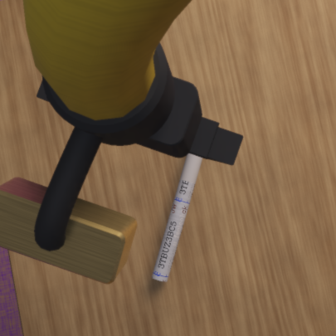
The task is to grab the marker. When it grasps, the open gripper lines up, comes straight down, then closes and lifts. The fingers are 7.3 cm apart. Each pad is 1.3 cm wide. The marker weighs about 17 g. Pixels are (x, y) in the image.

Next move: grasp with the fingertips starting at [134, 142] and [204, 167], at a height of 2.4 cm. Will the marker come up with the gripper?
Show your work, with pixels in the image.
Way in: clear.
Between the pads: nothing. They close 0.7 cm short of it.
Answer: No.
